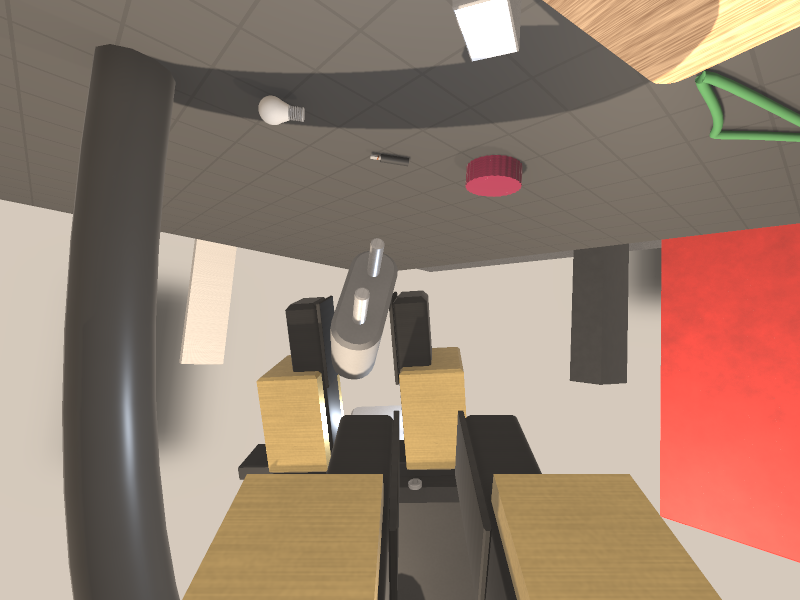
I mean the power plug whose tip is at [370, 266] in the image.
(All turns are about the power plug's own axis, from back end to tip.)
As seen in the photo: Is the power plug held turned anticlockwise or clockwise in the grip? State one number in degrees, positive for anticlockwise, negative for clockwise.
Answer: -12
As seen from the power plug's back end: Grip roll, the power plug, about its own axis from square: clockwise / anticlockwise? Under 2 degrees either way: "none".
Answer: Anticlockwise
